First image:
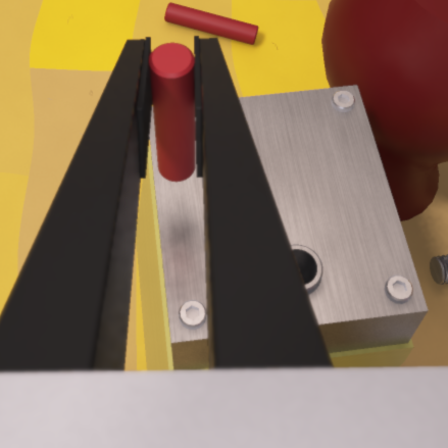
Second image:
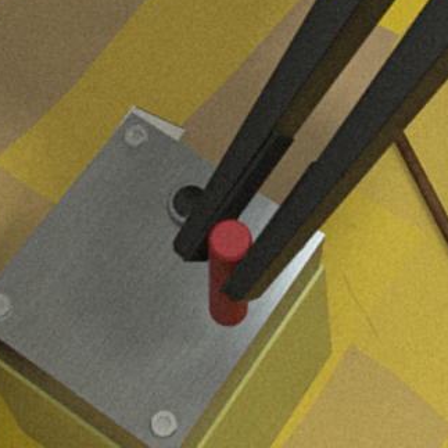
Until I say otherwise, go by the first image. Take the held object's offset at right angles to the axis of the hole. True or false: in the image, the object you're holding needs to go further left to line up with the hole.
False

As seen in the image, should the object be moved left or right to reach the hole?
Right

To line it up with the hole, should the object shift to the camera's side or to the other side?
the camera's side

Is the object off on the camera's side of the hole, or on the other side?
the other side

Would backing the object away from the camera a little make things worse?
Yes
